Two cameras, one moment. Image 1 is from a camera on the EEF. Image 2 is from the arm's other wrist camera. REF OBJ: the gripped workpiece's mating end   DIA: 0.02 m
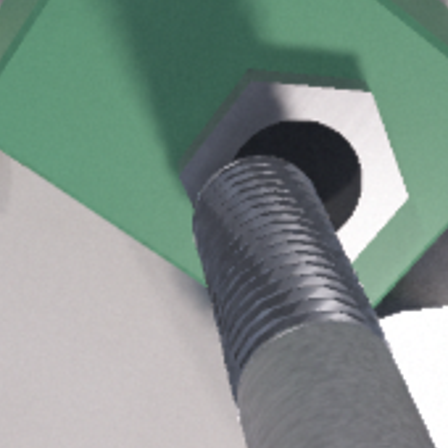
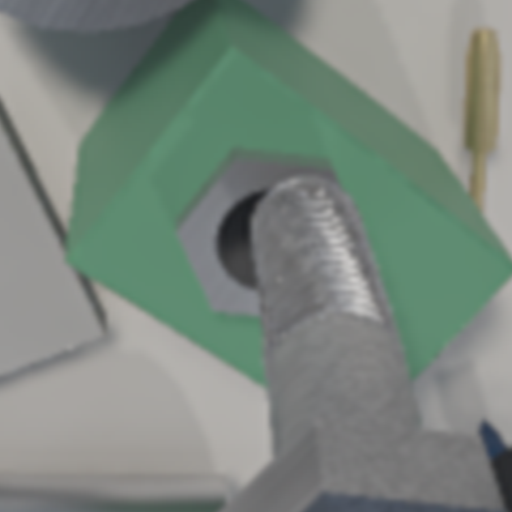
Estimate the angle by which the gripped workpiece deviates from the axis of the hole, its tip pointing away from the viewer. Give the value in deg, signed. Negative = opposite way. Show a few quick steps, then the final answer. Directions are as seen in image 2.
Tip at [306, 226]
50 mm back along its center line: [334, 368]
If it were straight, that would be at [356, 372]
The difference has a component of 9.8 px toward the viewer
At about 6.05 px/mm, that's 9.8 / 6.05 = 1.6 mm
Its back end leans asin(1.6 / 50) = 2° that way, so its tip points away from the viewer
Final answer: 2

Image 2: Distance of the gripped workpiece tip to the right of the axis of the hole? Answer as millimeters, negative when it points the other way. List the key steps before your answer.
Tip at [306, 226], hole at [272, 242]
Gap along the axis ≈ 1.6 mm
Pushed straight in, it lands at [305, 222]
Its miss has a component of 37.4 px to the right
Scale that way ≈ 5.54 px/mm
Offset = 37.4 / 5.54 = 6.8 mm
Final answer: 6.8

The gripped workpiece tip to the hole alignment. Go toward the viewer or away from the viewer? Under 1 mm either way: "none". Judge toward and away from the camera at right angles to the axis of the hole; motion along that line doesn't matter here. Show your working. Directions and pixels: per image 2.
Image 2: tip at [306, 226], hole at [272, 242]
Image 1: tip at [255, 215], hole at [294, 186]
Let g be the gap along the axis, d the offset away from image 2's camera, and s the offset to the right in image 2
s ≈ 6.7 mm
In image 2 it looks -1.2 mm out along the axis: 0.43 g + 0.9 d - 0.03 s = -1.2
In image 1 it looks 2.3 mm out along the axis: 0.38 g - 0.92 d + 0.01 s = 2.3
Solving: g = 1.5 mm, d = -1.8 mm
Final answer: away
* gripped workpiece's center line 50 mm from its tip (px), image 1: [315, 384]
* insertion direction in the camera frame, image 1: [0.00, -0.56, 0.83]
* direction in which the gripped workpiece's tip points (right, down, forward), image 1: [-0.06, -0.57, 0.82]
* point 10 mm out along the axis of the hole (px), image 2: [279, 266]
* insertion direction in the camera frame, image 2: [0.00, -0.56, 0.83]
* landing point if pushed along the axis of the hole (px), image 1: [254, 211]
